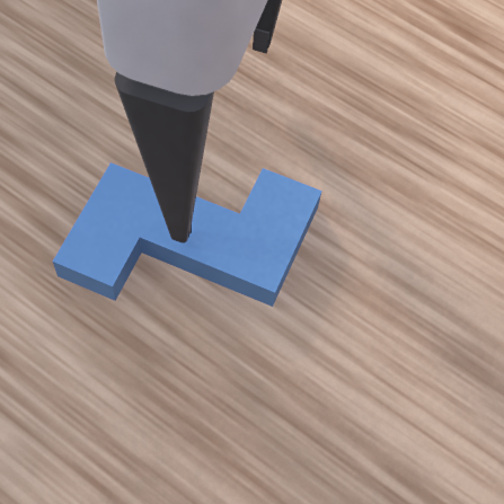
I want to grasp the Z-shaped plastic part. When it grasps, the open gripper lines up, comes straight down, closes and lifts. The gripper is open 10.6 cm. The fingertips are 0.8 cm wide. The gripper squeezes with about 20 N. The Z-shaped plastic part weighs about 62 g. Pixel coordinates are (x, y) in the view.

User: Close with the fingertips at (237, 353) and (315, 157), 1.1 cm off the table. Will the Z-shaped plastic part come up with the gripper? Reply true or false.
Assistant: true
